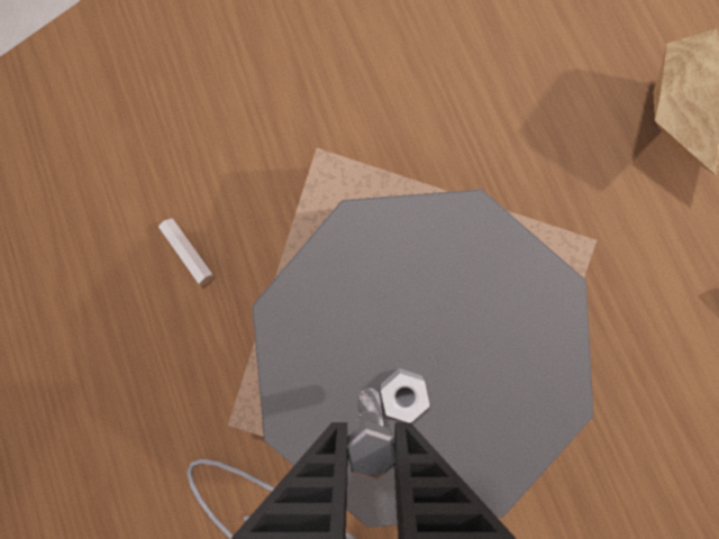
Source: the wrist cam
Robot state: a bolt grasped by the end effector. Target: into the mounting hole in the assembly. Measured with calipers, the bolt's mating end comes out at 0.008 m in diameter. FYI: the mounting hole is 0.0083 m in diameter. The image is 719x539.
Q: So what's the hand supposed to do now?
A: Move the bolt 13.2 mm right and 5.9 mm away from the camera. Then push it straight in.
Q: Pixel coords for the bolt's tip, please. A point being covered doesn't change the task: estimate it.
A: [369, 398]
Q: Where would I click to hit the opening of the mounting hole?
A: [405, 398]
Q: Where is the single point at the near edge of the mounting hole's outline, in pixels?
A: [403, 387]
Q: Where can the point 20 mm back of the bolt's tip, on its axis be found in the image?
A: [370, 420]
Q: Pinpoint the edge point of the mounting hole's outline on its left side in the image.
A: [394, 399]
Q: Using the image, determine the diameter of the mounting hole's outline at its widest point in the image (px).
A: 22
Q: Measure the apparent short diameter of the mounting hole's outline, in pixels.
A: 21
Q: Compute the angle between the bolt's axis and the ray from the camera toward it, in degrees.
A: 19
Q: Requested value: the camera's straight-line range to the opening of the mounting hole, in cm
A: 19.4 cm
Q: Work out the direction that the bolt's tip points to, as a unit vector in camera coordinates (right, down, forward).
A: [0.00, -0.05, 1.00]
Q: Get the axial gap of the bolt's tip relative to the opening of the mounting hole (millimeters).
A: 12.0
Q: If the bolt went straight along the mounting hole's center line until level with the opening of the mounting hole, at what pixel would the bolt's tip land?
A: [369, 388]
